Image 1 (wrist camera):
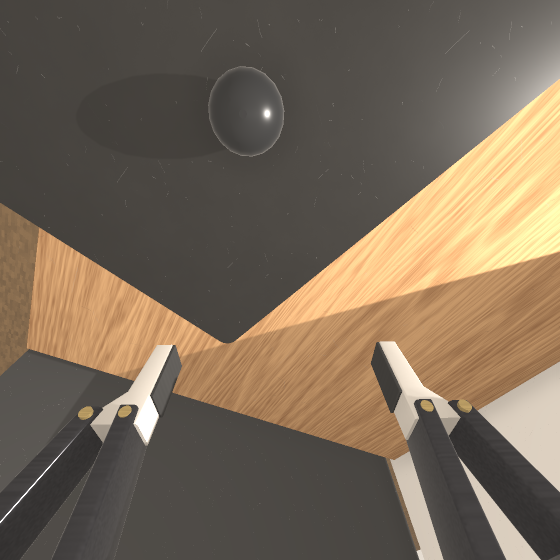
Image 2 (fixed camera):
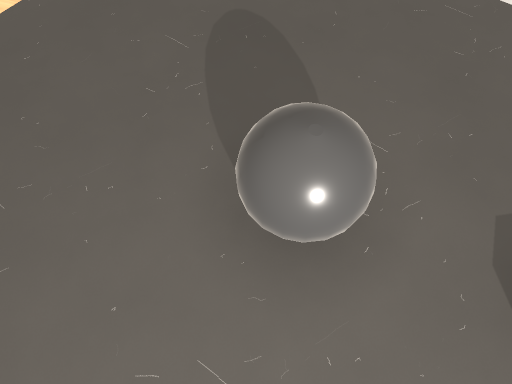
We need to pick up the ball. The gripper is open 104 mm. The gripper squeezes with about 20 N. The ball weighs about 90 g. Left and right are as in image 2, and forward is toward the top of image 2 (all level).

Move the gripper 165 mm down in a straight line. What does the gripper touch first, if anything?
Nothing
